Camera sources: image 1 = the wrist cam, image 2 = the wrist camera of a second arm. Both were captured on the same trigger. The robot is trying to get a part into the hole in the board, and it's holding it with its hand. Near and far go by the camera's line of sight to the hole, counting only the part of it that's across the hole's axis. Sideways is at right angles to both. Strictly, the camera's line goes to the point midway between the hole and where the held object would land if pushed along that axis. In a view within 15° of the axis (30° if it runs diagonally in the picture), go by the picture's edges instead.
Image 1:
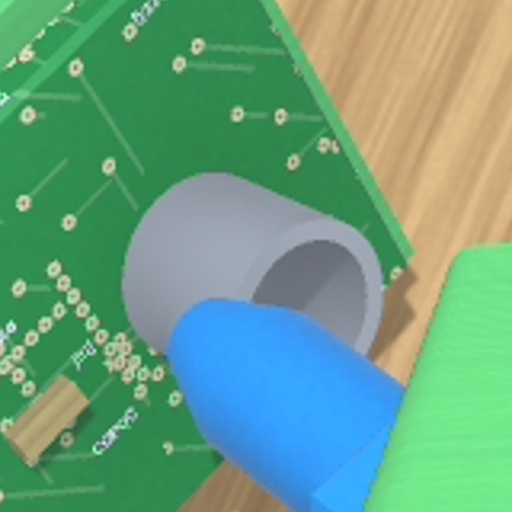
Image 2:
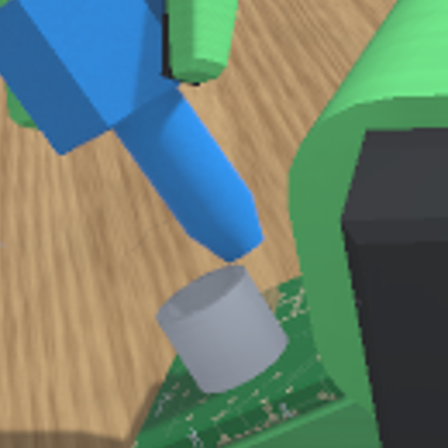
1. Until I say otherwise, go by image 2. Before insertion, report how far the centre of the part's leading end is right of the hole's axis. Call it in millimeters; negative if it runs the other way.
8.0
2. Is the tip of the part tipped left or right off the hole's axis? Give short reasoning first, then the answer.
Tip at [245, 250]
30 mm back along its center line: [117, 68]
If it were straight, that would be at [132, 63]
The difference has a component of 15.2 px left
At about 7.81 px/mm, that's 15.2 / 7.81 = 1.9 mm
Its rear end leans asin(1.9 / 30) = 4° that way, so its tip points right
Answer: right
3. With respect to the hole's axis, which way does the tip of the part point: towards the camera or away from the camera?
towards
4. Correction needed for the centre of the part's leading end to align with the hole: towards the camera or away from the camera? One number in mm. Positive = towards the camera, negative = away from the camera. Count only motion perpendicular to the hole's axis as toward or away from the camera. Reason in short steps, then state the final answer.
Image 2: tip at [245, 250], hole at [200, 293]
Image 1: tip at [204, 338], hole at [307, 316]
Let g be the gap along the axis, d the offset away from image 2's camera, and s the offset to the right in image 2
s ≈ 8.0 mm
In image 2 it looks 1.9 mm out along the axis: 0.95 g + 0.31 d - 0.01 s = 1.9
In image 1 it looks 4.1 mm across the axis (down is positive): 1.0 d - 0.03 s = 4.1
Solving: g = 0.7 mm, d = 4.3 mm
Answer: 4.3
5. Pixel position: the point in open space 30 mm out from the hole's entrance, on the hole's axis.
[81, 103]
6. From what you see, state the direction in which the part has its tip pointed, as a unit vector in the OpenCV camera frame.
[0.51, 0.82, 0.24]
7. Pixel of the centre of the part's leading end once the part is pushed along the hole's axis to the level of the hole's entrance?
[247, 254]
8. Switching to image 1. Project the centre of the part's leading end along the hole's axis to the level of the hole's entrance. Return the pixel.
[198, 335]
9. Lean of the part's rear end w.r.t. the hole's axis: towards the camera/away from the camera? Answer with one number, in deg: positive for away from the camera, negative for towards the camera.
4
